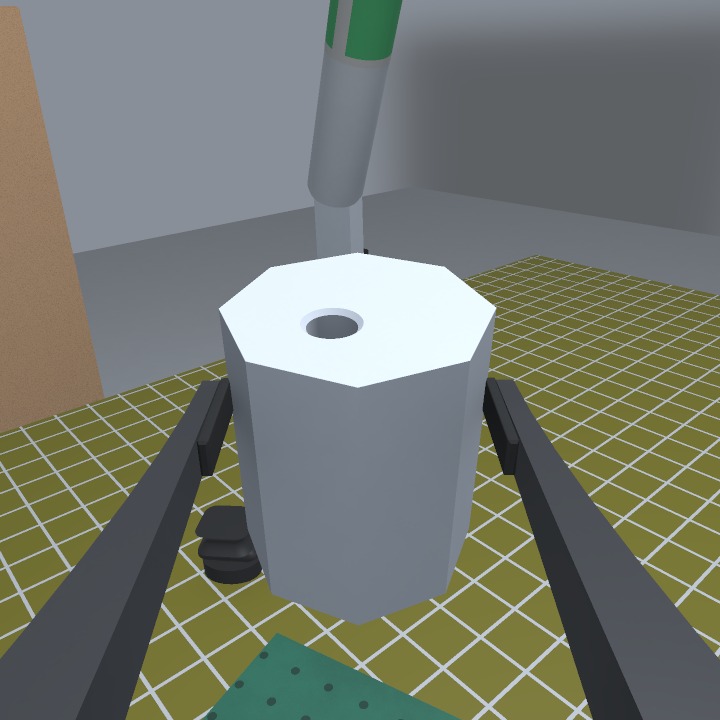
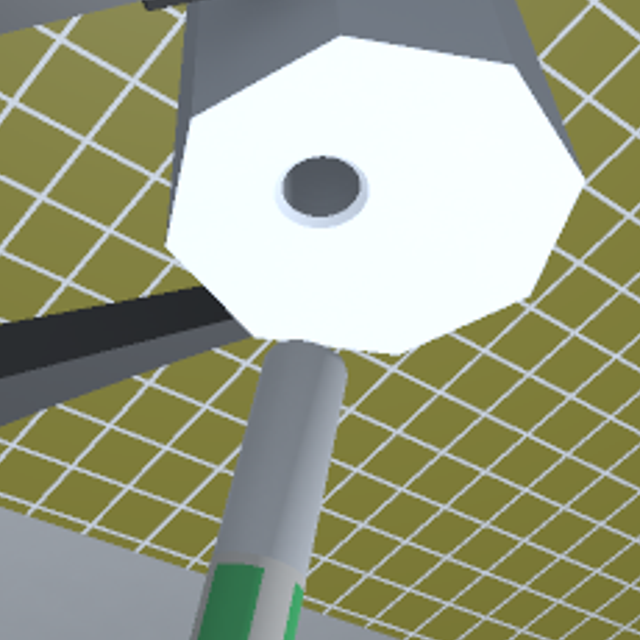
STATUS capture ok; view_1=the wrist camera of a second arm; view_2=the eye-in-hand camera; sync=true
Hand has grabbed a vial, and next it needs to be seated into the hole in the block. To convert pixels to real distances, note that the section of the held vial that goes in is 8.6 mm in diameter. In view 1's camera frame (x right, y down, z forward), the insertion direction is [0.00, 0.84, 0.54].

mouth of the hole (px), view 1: (331, 322)
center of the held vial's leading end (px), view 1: (334, 192)
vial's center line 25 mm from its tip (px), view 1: (362, 25)
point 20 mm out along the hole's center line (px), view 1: (328, 214)
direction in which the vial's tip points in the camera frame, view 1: [-0.16, 0.65, 0.74]
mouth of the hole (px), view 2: (321, 192)
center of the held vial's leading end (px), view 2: (307, 360)
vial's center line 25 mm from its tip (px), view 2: (249, 610)
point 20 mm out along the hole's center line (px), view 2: (332, 315)
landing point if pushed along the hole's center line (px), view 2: (298, 203)
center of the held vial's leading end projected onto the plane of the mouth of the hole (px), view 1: (337, 331)
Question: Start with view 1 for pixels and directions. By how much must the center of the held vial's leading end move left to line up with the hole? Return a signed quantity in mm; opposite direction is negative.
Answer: 1
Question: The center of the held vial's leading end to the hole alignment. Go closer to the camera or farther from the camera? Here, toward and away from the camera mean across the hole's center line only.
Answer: farther
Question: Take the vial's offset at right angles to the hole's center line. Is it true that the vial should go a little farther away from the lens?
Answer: Yes
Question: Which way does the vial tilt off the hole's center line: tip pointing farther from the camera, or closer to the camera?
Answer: farther
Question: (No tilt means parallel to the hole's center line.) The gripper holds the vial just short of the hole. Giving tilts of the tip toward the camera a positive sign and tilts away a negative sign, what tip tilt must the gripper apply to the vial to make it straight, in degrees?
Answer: +17°
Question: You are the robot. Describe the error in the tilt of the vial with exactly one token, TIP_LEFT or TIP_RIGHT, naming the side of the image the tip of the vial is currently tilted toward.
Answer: TIP_LEFT
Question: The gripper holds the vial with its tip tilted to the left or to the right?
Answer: The tip is tilted to the left.
